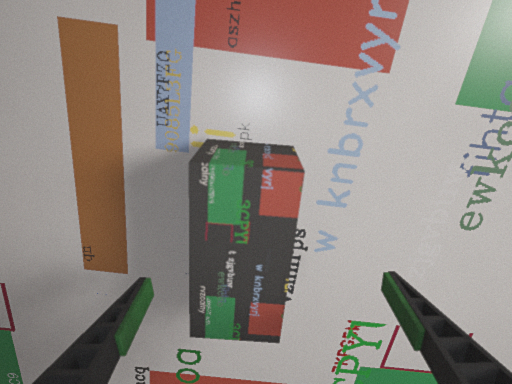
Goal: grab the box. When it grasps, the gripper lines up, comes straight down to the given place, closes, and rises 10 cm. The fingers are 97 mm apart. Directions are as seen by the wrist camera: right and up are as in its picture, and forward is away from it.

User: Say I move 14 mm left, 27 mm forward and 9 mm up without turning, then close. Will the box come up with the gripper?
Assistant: Yes

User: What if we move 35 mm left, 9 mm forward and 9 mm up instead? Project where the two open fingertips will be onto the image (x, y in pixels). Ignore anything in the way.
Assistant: (83, 260) and (295, 254)
